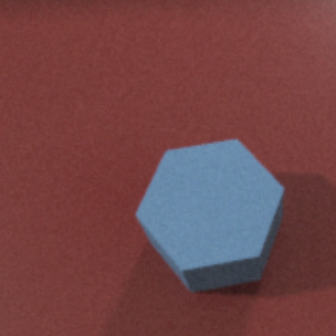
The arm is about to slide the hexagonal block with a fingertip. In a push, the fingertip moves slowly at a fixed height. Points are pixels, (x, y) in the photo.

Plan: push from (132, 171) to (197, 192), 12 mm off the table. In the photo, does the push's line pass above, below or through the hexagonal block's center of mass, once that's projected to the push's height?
Above it

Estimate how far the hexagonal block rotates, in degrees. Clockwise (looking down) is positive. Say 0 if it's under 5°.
13
